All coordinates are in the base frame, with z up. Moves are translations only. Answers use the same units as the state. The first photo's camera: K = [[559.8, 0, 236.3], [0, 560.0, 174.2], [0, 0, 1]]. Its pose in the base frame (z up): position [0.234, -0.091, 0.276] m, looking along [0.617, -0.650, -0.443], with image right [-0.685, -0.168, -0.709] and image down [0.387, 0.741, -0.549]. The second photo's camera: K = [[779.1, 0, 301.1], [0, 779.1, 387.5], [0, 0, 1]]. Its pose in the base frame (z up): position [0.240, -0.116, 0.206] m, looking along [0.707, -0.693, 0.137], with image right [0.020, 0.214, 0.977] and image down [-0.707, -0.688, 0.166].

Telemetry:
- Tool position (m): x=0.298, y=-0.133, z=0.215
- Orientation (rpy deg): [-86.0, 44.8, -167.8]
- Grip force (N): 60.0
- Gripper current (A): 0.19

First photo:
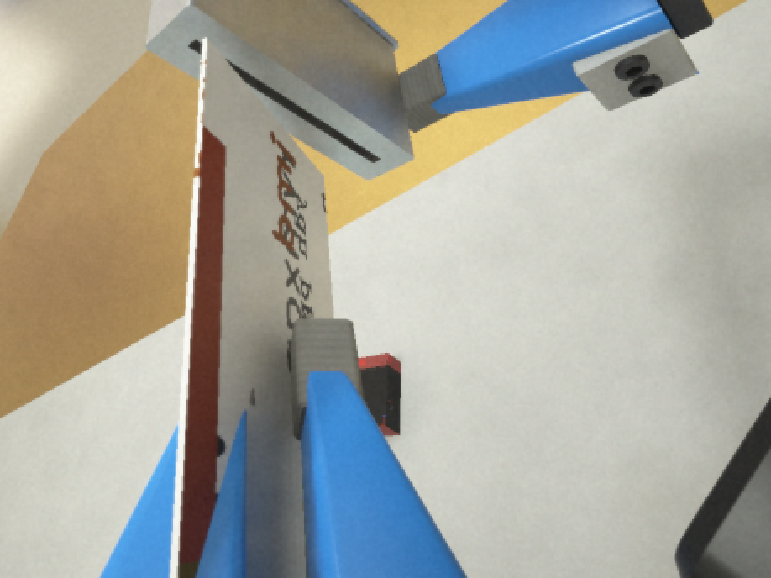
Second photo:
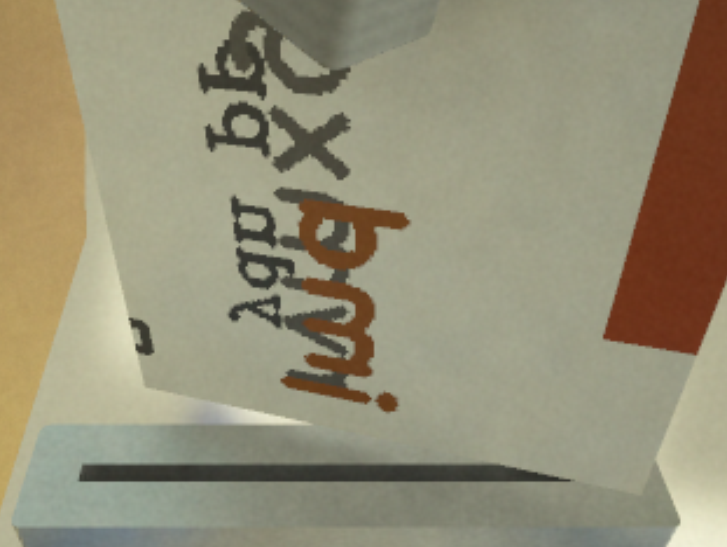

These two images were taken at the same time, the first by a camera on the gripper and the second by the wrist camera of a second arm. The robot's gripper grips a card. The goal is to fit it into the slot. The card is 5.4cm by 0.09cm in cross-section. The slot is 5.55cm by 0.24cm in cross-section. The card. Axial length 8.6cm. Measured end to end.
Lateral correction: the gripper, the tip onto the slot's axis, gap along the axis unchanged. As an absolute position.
x=0.294, y=-0.134, z=0.212
